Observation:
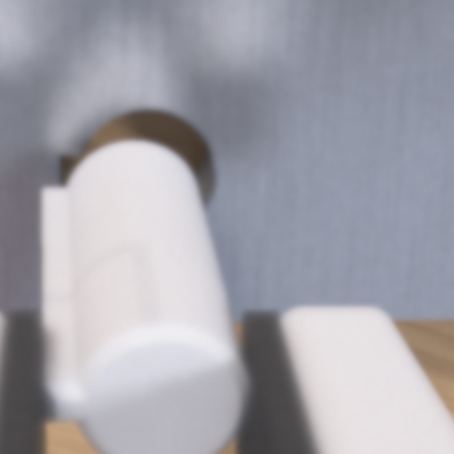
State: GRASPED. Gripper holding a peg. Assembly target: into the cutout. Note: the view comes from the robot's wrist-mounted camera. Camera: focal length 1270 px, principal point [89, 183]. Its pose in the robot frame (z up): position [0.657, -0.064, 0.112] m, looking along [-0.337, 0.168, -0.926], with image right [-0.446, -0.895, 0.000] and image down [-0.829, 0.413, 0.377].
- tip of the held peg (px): [131, 199]
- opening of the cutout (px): [147, 174]
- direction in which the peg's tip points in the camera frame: [-0.04, -0.42, 0.91]
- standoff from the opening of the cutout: 3.8 mm
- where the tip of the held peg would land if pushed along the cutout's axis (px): [129, 182]
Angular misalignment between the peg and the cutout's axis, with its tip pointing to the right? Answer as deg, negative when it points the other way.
-2
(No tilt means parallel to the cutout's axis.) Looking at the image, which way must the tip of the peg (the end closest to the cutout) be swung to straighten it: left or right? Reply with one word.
right
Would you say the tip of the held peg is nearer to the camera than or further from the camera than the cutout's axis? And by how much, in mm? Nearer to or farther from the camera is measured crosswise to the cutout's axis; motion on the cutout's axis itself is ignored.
further, 0.6 mm
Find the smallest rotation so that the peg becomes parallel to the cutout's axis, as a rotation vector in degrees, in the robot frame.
[-1, 3, 0]
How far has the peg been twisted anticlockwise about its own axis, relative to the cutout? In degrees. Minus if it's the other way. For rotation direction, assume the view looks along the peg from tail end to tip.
-1
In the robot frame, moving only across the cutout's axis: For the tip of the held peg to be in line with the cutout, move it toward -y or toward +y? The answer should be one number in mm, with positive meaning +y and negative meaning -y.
-1.7
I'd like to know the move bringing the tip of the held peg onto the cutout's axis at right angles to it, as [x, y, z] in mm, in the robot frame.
[0.0, -1.7, 0.0]
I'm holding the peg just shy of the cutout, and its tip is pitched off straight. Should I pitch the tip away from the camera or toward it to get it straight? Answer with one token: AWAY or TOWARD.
AWAY
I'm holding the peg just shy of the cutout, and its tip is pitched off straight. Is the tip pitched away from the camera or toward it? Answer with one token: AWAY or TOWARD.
TOWARD
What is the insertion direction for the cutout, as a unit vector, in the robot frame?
[0.00, 0.00, -1.00]
